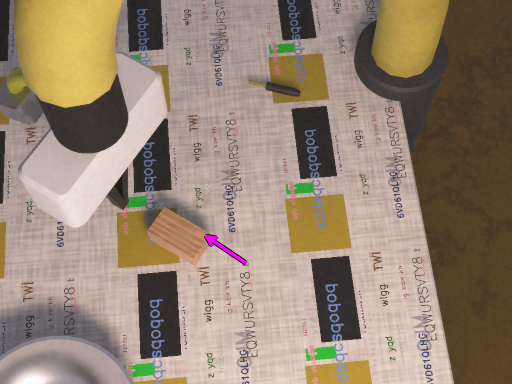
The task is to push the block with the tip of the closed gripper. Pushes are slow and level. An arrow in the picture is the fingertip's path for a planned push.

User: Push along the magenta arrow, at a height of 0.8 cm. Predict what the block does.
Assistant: It slides, and turns counterclockwise by about 5° (seen from above).
